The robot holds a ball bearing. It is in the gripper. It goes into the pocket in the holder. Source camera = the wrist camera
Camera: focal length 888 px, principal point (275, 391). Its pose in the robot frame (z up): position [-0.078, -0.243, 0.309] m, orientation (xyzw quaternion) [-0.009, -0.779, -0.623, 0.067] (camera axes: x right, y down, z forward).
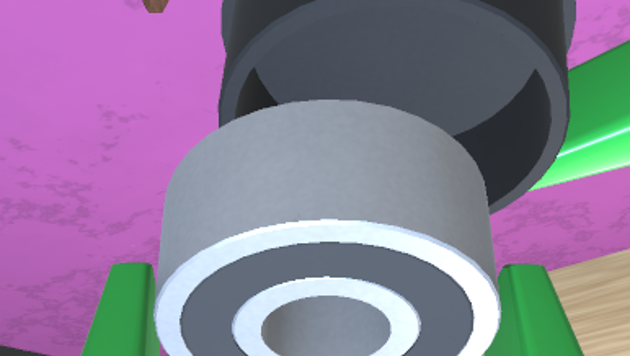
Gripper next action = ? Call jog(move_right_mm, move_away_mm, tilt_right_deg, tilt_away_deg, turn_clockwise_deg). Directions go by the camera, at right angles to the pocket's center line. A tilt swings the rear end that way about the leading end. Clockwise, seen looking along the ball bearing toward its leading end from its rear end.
jog(7.0, -0.2, -4, 2, 0)
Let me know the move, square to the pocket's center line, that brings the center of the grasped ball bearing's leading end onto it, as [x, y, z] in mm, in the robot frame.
[-6.8, -1.0, 1.3]
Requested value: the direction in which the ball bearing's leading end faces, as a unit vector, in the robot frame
[-0.15, 0.27, -0.95]
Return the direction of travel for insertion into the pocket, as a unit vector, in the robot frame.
[-0.22, 0.22, -0.95]
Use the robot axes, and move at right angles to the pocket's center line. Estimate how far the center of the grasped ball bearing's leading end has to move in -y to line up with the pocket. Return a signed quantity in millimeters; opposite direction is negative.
1.0
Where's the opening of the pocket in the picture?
(389, 135)
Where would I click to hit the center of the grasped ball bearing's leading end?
(324, 221)
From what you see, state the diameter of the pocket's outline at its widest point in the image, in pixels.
316 px
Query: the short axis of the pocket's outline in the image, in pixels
222 px
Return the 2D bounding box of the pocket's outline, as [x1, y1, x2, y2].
[235, 7, 550, 229]
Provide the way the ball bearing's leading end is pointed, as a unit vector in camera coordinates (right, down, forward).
[0.01, -0.88, 0.48]
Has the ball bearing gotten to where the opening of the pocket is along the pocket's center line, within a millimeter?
no
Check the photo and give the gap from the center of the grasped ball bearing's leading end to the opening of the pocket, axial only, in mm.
13.1 mm
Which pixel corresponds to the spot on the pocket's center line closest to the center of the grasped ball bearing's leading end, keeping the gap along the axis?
(385, 223)
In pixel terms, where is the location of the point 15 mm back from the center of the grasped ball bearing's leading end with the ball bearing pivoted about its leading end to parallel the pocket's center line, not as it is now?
(314, 334)
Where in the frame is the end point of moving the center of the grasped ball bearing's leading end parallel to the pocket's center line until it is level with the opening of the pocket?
(331, 133)
